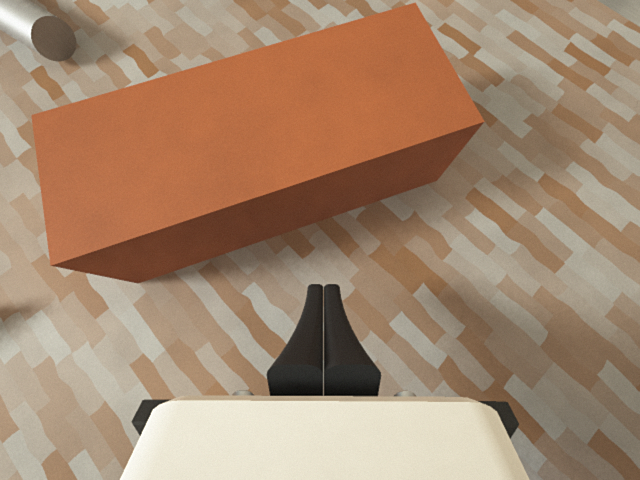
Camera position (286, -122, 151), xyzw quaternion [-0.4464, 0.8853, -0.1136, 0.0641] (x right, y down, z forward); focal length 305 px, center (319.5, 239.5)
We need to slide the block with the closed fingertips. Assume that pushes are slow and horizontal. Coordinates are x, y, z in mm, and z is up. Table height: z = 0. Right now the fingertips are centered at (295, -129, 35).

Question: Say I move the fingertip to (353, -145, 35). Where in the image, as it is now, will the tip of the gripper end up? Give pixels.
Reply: (272, 159)

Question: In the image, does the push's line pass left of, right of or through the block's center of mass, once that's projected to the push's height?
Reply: Through it

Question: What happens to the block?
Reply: It slides along with almost no turn.
